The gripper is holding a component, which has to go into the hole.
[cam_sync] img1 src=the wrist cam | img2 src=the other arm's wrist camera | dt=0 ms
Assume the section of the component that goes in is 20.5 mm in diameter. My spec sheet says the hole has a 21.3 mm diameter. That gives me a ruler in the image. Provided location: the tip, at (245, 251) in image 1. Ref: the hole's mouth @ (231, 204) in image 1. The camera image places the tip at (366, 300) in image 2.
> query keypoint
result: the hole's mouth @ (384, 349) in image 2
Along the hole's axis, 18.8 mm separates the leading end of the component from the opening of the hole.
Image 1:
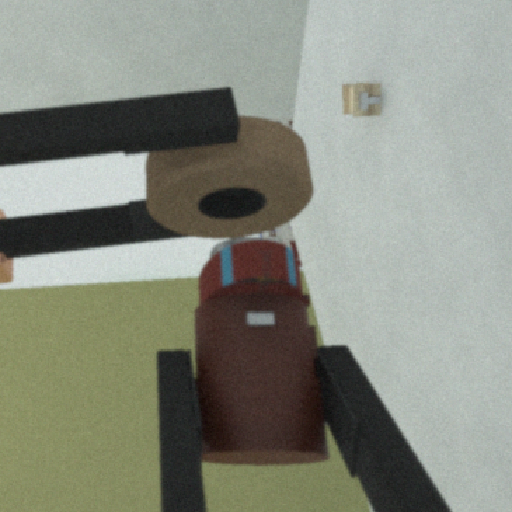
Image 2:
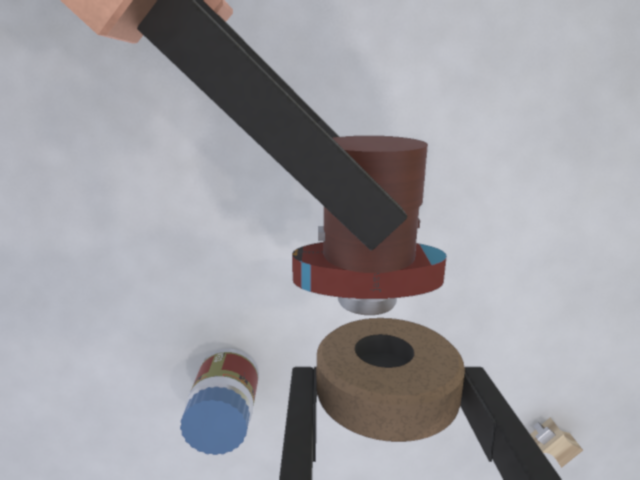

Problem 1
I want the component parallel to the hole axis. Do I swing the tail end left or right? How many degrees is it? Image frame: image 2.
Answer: 0°

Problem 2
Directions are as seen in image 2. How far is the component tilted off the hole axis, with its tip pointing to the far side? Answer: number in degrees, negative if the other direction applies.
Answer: 2

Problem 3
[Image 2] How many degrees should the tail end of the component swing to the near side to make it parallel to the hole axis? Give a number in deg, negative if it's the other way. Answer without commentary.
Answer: -2
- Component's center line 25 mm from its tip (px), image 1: (251, 338)
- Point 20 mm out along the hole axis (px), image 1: (238, 264)
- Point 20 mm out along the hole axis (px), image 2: (387, 299)
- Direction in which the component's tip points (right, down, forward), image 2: [0.00, 0.93, 0.36]
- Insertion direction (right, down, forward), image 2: [0.00, 0.95, 0.33]
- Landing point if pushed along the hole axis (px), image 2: (365, 347)
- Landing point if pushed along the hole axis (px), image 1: (238, 193)

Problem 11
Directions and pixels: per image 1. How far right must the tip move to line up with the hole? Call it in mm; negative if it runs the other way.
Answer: -2.5

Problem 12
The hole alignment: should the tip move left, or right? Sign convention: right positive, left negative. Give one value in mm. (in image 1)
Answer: -2.5
